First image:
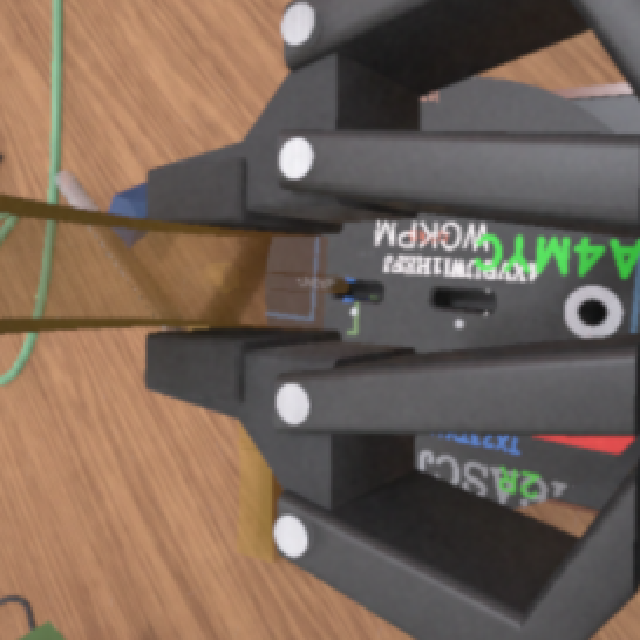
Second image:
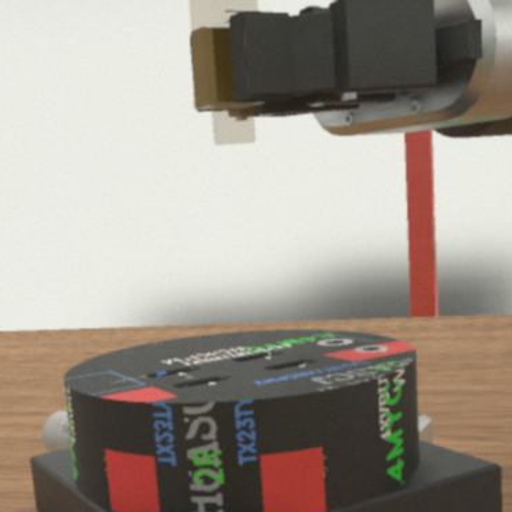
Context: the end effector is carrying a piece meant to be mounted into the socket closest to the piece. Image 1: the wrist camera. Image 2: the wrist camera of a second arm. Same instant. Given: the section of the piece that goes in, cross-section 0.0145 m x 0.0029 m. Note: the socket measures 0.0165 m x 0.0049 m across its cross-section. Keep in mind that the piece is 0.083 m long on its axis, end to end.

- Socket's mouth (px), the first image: (461, 300)
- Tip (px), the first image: (314, 283)
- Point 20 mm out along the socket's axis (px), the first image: (429, 301)
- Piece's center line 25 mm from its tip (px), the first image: (221, 278)
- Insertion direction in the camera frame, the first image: [0.61, -0.01, 0.79]
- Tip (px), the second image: (235, 143)
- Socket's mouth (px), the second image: (257, 356)
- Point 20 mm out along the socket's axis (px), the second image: (253, 296)
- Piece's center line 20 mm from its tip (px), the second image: (229, 78)
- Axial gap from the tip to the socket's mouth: 68.6 mm
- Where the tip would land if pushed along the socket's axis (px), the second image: (250, 355)
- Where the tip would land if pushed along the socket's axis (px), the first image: (461, 285)
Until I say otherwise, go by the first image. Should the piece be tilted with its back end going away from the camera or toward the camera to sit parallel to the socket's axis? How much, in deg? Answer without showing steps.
0°
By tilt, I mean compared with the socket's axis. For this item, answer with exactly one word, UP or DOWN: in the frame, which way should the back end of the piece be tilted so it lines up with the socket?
DOWN
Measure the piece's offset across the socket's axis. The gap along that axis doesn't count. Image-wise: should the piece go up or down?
Down
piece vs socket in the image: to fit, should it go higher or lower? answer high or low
low
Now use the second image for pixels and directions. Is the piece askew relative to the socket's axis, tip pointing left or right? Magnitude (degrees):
Right, 1°
